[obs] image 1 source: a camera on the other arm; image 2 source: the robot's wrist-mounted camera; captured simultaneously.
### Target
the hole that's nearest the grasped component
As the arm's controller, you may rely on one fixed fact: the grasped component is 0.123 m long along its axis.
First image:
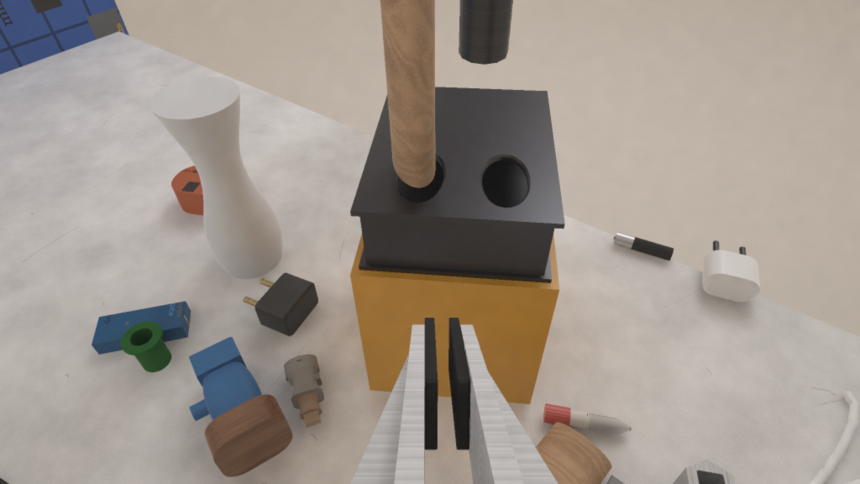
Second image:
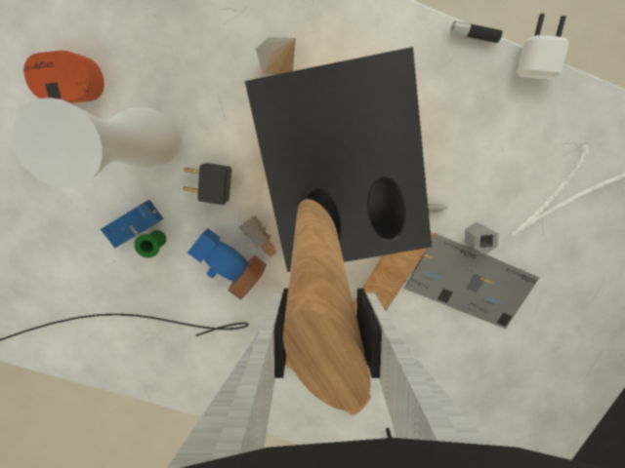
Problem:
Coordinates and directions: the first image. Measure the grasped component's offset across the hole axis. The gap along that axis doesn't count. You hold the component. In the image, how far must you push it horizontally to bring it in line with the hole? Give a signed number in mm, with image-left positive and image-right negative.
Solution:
-3.4 mm
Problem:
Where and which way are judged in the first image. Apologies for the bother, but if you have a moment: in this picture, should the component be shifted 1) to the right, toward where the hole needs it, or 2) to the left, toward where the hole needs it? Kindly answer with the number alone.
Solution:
1
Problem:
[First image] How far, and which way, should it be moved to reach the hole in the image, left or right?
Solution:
3.4 mm right
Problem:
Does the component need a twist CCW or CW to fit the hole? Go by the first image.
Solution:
It needs a 17° twist CW.
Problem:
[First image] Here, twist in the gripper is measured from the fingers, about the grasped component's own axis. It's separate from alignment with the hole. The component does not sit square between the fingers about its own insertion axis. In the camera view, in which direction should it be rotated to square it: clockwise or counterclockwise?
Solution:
Clockwise
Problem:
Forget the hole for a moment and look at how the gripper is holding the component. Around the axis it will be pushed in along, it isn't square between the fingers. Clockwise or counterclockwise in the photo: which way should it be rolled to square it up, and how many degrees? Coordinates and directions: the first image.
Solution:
clockwise, 28 degrees
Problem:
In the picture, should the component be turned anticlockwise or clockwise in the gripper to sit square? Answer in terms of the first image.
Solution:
clockwise
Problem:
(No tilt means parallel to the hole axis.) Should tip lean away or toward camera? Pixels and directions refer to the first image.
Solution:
toward
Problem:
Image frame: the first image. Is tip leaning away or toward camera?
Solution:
away
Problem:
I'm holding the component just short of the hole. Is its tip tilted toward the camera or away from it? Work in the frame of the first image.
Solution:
Away from the camera.
